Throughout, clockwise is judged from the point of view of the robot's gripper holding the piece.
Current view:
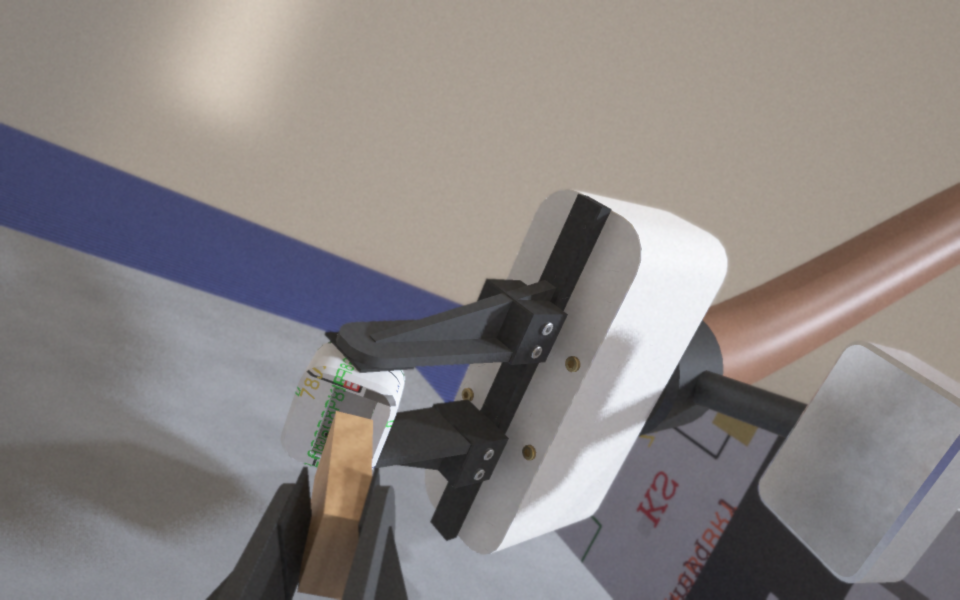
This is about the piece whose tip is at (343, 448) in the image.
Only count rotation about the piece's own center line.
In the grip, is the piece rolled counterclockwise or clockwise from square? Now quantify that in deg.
clockwise, 20 degrees
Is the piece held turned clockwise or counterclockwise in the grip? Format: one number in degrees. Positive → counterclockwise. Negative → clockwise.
-20
